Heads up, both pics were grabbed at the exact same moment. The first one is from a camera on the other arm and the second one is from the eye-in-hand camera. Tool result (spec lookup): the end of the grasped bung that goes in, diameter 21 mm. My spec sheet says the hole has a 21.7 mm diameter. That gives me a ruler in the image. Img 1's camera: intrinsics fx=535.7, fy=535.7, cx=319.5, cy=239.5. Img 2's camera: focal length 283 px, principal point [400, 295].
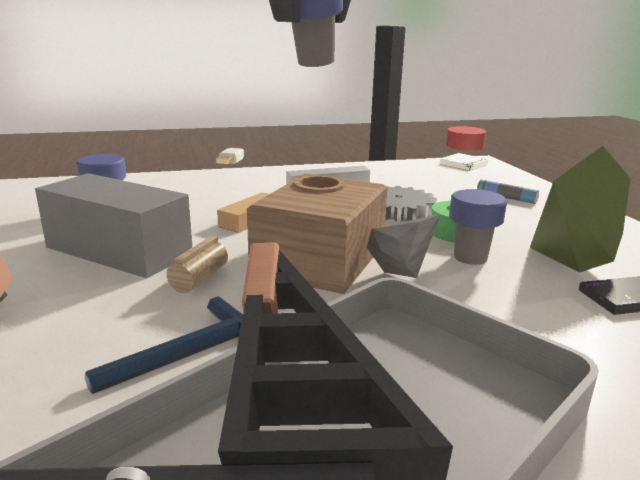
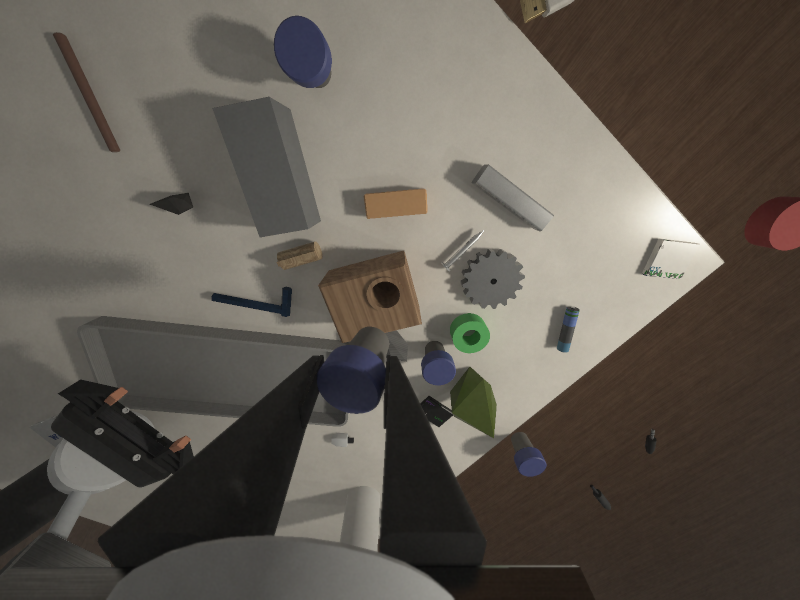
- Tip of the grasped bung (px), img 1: [316, 61]
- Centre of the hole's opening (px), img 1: [319, 182]
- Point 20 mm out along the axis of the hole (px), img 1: [320, 146]
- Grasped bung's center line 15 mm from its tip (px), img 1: [313, 30]
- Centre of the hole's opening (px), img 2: [385, 295]
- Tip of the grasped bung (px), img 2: [372, 341]
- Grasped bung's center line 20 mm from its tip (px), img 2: [359, 365]
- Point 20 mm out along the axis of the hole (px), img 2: [384, 306]
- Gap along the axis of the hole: 63.5 mm
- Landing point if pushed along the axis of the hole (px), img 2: [379, 294]
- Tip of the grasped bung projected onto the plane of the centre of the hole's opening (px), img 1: [314, 183]
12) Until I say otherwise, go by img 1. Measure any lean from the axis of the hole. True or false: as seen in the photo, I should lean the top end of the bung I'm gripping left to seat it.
False
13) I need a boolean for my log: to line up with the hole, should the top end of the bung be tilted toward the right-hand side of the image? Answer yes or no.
yes
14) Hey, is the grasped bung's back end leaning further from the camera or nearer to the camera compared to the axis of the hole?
Nearer
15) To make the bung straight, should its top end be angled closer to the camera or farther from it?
It should be angled farther from the camera.
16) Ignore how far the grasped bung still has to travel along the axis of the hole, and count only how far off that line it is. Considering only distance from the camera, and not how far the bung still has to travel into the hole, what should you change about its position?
Move it farther from the camera
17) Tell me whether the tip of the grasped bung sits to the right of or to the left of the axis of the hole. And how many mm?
2.8 mm left
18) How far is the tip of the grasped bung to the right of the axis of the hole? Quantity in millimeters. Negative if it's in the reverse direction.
-2.8
